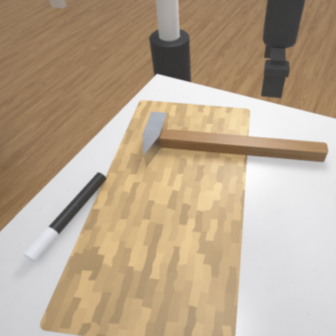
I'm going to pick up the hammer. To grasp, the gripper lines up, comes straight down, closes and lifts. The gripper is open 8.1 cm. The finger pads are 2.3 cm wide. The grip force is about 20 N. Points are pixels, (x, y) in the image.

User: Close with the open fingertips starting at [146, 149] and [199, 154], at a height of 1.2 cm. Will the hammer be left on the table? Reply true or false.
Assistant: true
